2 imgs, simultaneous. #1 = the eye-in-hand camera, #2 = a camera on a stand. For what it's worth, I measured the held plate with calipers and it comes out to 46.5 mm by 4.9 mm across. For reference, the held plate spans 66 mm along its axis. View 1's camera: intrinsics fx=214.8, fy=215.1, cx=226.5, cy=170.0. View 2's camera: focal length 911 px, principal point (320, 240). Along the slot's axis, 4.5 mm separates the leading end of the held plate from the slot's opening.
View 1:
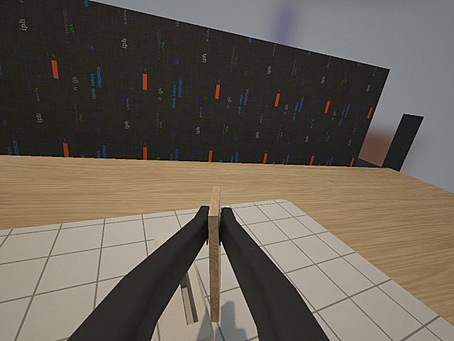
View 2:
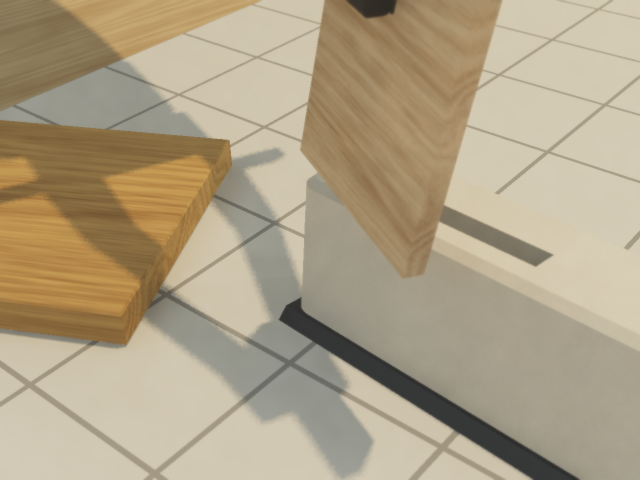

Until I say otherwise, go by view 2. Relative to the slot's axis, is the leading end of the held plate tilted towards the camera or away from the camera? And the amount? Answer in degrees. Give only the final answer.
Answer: 5.5 degrees away

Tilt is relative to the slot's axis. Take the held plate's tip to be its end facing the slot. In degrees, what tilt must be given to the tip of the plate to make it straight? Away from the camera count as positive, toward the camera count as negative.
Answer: -5.5°

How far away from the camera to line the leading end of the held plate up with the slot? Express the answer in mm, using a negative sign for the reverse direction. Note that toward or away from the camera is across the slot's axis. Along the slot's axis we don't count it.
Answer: 8.6

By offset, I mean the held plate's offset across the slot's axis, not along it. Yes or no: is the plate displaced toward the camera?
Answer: Yes

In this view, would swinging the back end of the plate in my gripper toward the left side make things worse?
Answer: No

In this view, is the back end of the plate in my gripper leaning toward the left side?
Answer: No

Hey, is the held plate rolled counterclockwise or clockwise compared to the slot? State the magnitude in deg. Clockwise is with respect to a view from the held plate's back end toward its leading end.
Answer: 19.1 degrees clockwise

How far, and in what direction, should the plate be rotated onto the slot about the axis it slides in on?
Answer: 19.1 degrees counterclockwise

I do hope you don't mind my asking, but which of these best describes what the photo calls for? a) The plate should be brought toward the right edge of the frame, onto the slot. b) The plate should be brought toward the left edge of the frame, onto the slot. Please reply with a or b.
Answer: a
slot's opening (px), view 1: (186, 288)
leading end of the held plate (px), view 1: (216, 290)
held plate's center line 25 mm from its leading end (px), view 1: (216, 257)
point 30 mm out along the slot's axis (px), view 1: (184, 255)
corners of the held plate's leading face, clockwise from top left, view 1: (214, 266), (221, 266), (219, 322), (210, 322)
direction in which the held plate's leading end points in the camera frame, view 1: [0.00, 0.97, 0.24]
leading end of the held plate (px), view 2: (357, 208)
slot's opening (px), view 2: (449, 216)
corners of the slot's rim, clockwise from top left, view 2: (356, 183), (376, 174), (554, 254), (535, 267)
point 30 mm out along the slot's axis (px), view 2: (466, 87)
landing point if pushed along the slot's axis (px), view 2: (355, 226)
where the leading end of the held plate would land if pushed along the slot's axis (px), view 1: (216, 294)
